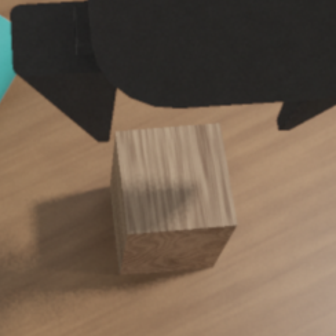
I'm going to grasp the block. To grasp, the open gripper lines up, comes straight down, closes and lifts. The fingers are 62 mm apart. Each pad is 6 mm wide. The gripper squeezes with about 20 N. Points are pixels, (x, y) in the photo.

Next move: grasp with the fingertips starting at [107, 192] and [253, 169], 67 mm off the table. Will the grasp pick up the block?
No
